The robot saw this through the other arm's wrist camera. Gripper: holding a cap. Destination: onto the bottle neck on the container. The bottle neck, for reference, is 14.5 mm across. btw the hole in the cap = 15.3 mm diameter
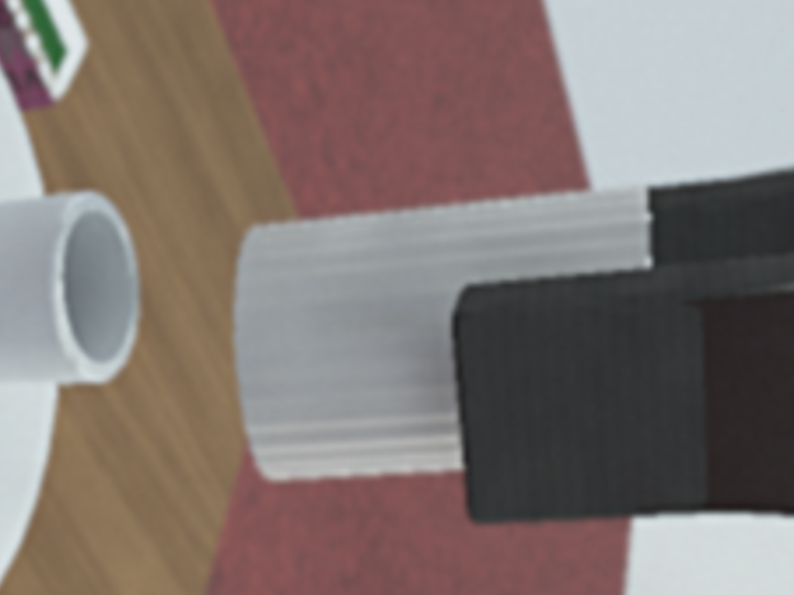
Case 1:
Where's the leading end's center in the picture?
[264, 354]
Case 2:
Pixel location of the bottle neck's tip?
[98, 287]
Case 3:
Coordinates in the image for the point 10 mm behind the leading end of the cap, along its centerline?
[391, 343]
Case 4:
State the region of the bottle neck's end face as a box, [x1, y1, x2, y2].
[53, 192, 140, 380]
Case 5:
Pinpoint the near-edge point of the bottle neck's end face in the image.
[53, 287]
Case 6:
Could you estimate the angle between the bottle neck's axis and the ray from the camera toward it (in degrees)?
63°
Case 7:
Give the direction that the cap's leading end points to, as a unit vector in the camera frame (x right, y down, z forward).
[-0.95, 0.04, 0.32]
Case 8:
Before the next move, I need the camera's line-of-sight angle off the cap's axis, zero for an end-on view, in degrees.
78°
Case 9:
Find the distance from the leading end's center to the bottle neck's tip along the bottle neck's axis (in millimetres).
10.4 mm
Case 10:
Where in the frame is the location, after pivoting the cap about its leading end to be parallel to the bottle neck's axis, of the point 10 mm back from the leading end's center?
[387, 348]
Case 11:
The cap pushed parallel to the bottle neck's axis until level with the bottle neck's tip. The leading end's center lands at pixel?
[145, 359]
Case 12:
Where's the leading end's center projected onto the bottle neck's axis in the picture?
[222, 278]
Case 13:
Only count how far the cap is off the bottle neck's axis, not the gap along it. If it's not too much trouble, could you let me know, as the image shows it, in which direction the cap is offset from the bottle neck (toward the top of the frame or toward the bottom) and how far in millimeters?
Toward the bottom of the frame, 5.9 mm
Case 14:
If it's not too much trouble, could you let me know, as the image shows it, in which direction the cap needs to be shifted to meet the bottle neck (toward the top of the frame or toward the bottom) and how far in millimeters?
Toward the top of the frame, 5.9 mm
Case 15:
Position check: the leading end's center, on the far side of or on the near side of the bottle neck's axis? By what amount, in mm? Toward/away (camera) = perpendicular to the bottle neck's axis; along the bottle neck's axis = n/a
far side, 7.6 mm
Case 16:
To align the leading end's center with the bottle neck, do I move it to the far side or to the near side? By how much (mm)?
near side, 7.6 mm
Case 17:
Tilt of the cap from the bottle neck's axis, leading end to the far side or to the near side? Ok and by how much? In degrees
near side, 10°
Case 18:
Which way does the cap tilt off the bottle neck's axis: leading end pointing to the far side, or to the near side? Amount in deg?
near side, 10°
